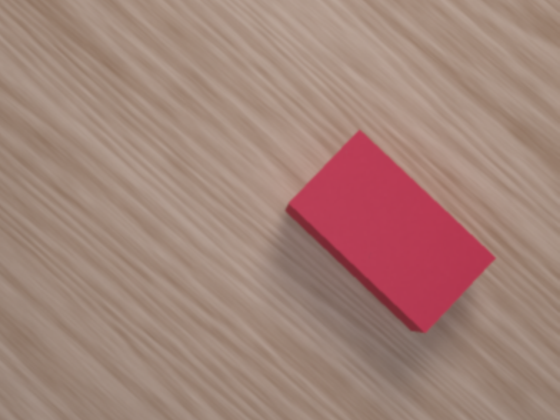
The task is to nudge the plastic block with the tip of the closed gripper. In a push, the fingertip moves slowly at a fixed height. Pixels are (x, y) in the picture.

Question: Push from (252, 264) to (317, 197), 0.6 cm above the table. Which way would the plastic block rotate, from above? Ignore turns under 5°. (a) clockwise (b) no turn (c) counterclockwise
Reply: a
